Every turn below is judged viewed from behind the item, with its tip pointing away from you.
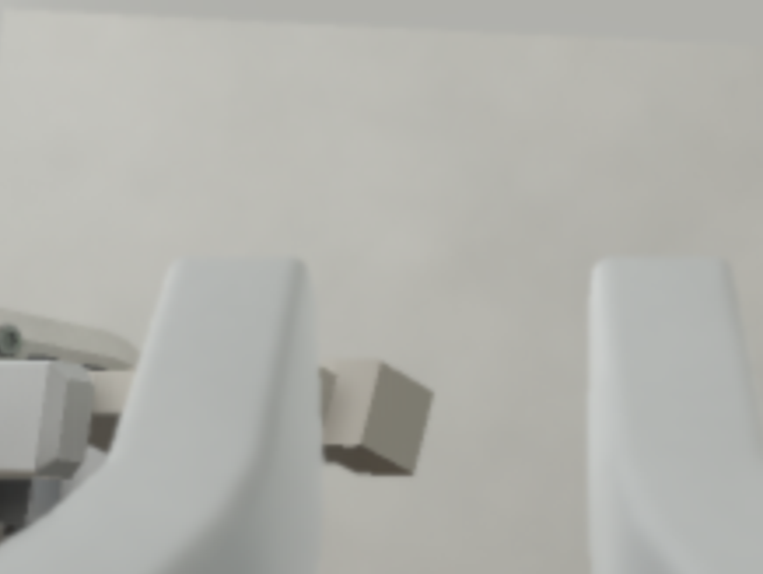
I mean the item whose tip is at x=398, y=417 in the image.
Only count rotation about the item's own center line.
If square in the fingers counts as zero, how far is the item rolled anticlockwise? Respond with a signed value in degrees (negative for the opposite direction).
+12
